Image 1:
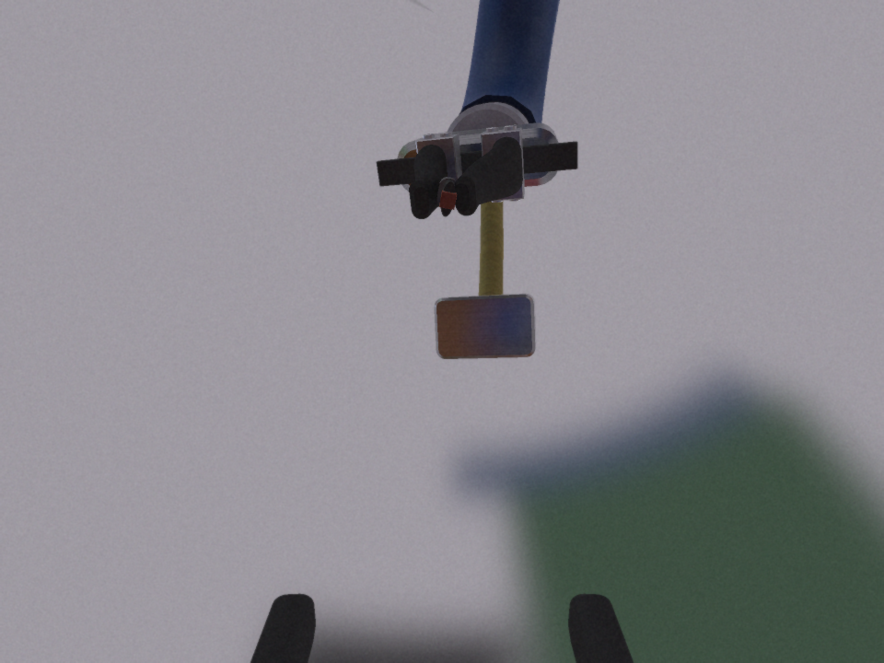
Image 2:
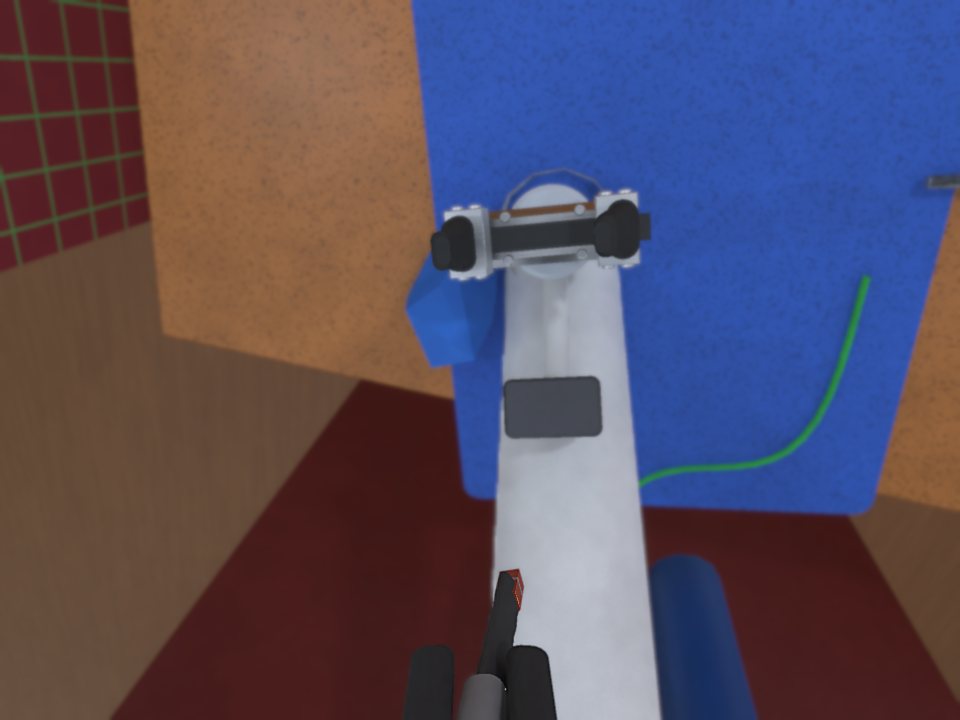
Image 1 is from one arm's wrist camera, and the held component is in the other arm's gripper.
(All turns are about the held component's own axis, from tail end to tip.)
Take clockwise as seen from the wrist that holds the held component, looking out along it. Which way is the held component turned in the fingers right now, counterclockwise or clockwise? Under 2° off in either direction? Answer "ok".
counterclockwise
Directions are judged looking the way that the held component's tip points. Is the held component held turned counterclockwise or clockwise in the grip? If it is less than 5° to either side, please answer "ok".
counterclockwise
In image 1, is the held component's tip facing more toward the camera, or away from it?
toward
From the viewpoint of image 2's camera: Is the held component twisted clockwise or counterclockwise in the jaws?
counterclockwise
